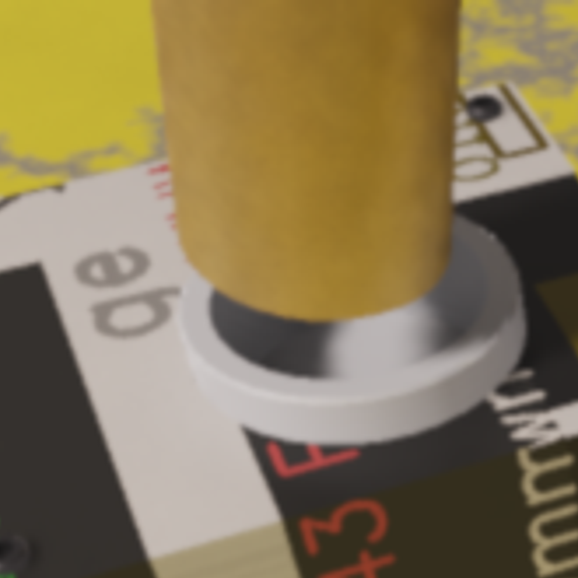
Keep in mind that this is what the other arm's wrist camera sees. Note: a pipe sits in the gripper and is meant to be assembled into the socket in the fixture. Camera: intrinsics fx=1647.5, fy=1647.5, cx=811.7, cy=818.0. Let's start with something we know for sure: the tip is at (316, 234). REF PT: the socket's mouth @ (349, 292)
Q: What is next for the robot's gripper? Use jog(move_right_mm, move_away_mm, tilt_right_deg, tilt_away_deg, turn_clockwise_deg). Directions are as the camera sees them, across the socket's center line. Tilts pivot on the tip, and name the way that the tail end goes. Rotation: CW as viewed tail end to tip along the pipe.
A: jog(1.9, 4.1, -10, 4, 0)

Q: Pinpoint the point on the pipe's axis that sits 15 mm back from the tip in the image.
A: (311, 95)

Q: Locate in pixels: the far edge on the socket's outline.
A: (331, 216)

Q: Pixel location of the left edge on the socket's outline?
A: (208, 315)

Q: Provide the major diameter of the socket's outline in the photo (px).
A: 281

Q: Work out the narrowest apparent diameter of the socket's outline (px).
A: 164

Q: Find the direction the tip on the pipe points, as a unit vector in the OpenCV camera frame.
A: [-0.21, 0.57, 0.79]

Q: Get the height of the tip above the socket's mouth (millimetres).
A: 10

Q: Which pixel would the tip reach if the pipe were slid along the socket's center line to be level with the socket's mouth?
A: (337, 318)

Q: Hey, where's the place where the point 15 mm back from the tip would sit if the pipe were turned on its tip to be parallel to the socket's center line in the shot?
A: (281, 90)

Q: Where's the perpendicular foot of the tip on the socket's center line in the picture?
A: (330, 208)
